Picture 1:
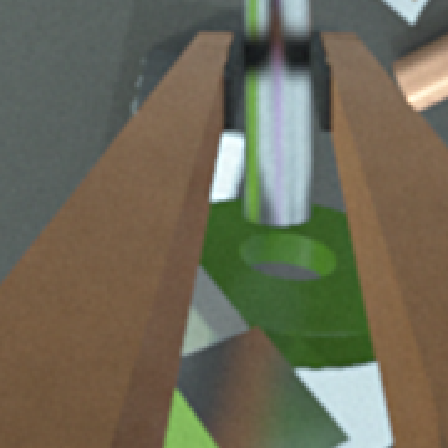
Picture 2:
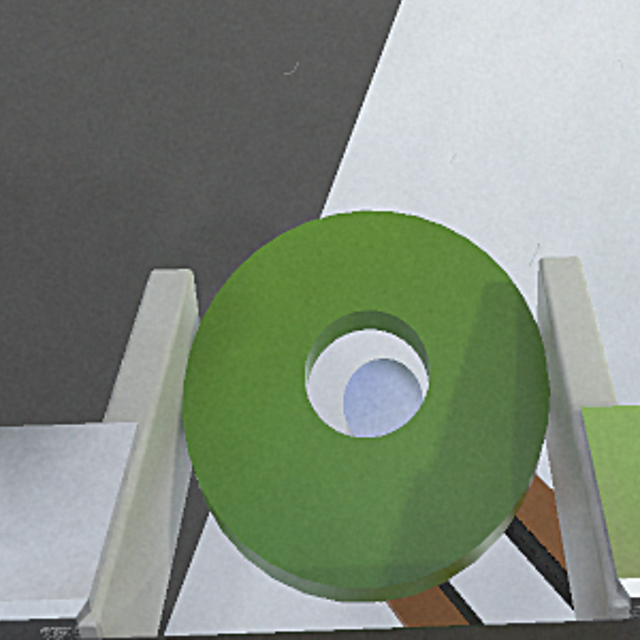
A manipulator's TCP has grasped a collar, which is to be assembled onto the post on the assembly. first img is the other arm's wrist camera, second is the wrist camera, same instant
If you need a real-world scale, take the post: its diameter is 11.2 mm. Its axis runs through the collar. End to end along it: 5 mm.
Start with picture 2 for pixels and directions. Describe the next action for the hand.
Swing the collar's tail end 9 degrees down in the image, pivoting on its leading end. Shift the collar 1.9 mm right. Then push it straight on.
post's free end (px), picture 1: [277, 214]
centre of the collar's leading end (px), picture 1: [287, 255]
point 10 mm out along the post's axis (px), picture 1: [277, 275]
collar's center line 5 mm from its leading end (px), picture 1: [284, 284]
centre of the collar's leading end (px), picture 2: [368, 389]
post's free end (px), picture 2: [383, 401]
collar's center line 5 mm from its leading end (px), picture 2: [367, 371]
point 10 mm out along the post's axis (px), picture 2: [381, 378]
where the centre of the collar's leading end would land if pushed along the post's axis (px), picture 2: [369, 404]
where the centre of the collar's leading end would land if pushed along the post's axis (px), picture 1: [287, 212]

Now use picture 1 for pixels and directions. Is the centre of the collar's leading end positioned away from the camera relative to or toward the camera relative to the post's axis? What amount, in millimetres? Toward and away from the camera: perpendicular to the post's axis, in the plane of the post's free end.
away, 1.0 mm

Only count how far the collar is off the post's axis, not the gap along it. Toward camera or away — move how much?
1.0 mm toward the camera.

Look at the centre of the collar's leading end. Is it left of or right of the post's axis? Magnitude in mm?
right, 1.7 mm
